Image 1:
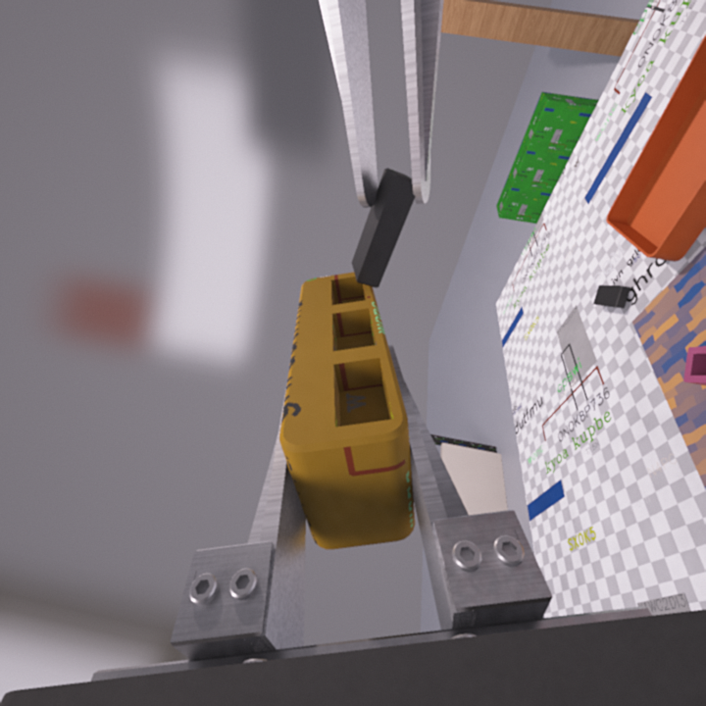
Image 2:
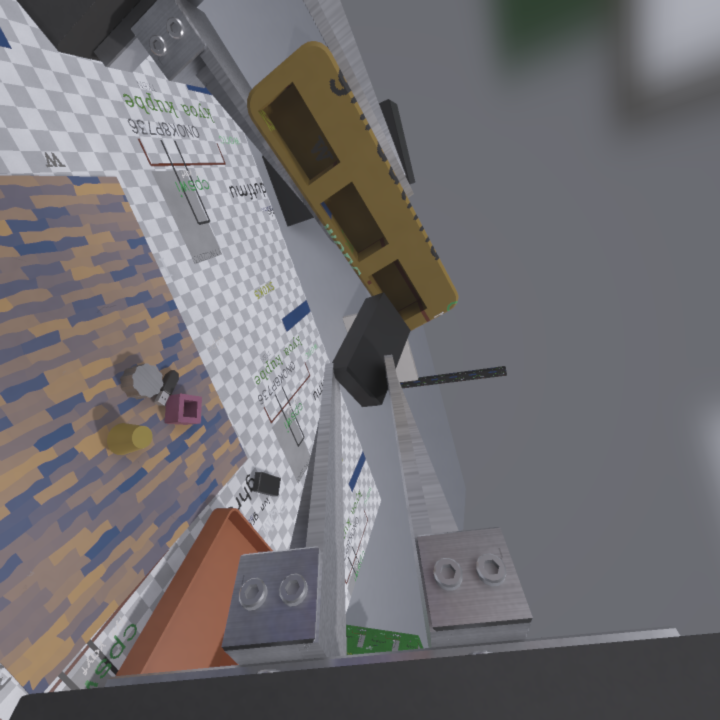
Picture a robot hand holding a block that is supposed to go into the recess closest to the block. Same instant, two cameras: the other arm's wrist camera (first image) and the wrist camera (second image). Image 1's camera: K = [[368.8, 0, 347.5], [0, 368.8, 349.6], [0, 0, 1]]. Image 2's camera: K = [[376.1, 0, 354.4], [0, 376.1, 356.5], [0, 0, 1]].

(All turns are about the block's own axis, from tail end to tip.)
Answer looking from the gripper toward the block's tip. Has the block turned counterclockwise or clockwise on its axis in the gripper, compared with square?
Counterclockwise
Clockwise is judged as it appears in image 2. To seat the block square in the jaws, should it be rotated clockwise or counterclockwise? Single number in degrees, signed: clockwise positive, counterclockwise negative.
+29
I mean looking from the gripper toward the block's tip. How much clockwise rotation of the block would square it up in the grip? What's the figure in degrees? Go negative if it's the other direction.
+29
